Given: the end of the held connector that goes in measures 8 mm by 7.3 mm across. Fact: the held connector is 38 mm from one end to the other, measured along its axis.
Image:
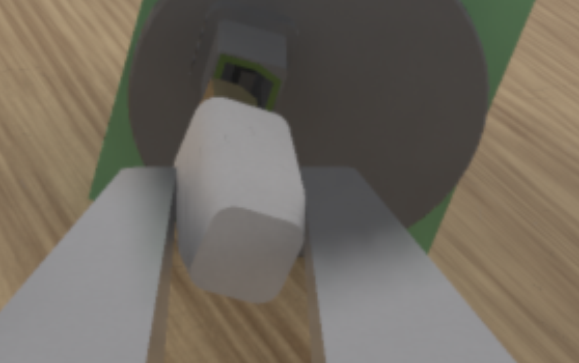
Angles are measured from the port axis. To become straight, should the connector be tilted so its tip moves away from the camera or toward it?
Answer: It should be tilted so its tip moves away from the camera.
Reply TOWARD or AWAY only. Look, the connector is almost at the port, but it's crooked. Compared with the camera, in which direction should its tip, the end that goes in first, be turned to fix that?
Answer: AWAY
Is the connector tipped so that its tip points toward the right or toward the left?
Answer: Its tip points toward the left.
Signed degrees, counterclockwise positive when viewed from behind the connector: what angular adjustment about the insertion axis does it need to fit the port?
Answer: +5
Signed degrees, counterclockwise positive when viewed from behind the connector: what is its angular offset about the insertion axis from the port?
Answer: -5
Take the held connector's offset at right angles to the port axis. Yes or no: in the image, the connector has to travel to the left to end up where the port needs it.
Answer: No
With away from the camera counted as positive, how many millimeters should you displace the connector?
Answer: 0.8 mm
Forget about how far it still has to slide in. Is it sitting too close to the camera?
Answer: Yes
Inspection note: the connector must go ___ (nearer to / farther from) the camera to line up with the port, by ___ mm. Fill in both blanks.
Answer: Farther from, 0.8 mm
